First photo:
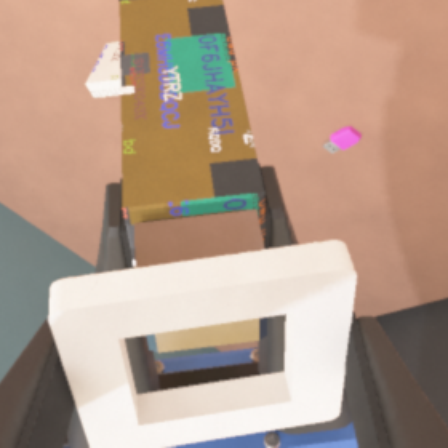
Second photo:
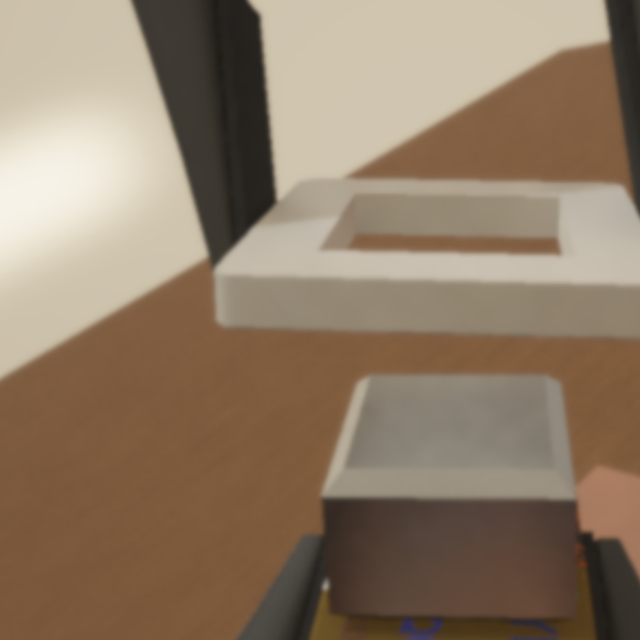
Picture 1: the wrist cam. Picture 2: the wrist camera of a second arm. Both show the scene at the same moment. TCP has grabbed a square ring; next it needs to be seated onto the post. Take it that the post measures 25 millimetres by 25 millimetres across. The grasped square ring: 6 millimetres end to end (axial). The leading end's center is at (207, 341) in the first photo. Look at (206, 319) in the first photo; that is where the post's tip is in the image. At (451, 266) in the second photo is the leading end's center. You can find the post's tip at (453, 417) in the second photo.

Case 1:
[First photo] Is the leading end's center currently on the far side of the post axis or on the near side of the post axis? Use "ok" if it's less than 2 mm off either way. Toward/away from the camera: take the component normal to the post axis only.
Near side
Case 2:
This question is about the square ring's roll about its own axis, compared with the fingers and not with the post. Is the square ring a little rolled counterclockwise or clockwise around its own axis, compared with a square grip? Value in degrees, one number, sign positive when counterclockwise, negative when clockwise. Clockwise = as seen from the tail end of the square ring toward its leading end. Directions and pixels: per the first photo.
0
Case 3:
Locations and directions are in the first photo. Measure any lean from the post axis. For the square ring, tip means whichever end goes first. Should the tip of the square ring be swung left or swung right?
It should be swung right.
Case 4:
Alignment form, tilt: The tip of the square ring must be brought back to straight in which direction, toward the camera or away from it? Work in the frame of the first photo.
The tip must be brought back 2° toward the camera.
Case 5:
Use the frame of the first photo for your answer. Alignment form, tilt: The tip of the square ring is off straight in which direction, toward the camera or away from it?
The tip is off straight by 2° away from the camera.
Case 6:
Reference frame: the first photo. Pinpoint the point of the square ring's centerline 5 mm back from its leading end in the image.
(211, 369)
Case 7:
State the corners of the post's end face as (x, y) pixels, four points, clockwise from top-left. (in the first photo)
(148, 295), (259, 282), (259, 340), (158, 352)
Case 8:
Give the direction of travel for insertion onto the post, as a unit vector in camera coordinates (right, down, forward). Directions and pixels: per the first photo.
[-0.10, -0.63, 0.77]
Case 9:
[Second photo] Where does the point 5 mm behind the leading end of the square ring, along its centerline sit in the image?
(451, 226)
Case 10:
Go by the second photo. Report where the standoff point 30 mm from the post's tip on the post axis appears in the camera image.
(445, 150)
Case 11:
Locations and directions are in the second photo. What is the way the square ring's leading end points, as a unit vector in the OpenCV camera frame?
[0.00, 0.98, 0.20]
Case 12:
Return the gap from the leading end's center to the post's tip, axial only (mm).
12.6 mm
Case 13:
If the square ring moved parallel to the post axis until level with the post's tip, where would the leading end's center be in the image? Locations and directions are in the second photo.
(454, 362)
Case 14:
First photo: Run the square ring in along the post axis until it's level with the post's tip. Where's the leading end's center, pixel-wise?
(200, 278)
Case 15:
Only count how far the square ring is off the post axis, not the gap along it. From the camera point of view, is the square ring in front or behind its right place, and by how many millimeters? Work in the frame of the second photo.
Behind, 14.1 mm
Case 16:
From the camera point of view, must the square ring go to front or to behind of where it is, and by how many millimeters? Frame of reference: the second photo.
To front, 14.1 mm
